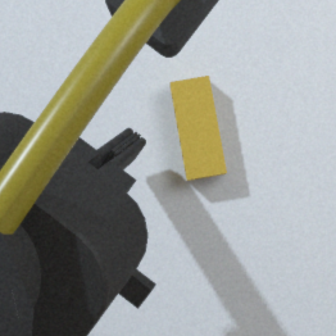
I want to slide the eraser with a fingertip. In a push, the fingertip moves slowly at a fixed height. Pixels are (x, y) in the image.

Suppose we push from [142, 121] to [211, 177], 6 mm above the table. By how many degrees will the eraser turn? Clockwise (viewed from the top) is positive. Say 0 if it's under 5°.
-28
